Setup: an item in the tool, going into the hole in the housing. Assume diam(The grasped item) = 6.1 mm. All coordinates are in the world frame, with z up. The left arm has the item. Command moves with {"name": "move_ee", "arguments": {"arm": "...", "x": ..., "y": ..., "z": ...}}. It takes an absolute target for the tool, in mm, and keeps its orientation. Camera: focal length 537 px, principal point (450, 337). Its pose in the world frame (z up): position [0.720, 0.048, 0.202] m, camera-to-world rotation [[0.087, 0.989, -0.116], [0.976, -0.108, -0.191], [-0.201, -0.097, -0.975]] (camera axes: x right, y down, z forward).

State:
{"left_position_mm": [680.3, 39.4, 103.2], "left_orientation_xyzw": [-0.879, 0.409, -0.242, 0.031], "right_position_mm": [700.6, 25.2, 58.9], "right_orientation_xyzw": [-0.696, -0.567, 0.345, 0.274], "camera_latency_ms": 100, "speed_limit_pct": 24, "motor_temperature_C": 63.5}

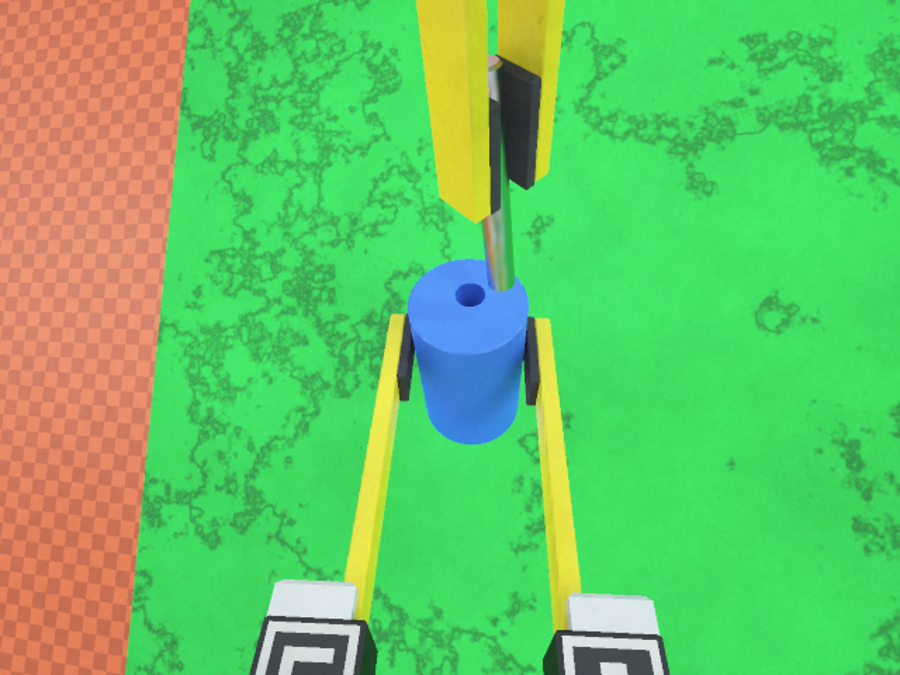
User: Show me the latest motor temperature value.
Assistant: 63.5 C
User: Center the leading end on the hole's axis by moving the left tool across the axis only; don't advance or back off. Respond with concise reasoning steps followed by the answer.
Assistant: Now at [680.3, 39.4, 103.2]
Move by [-4.9, -7.2, -1.3]
x: 680.3 - 4.9 = 675.4
y: 39.4 - 7.2 = 32.2
z: 103.2 - 1.3 = 101.9
Final answer: {"name": "move_ee", "arguments": {"arm": "left", "x": 675.4, "y": 32.2, "z": 101.9}}
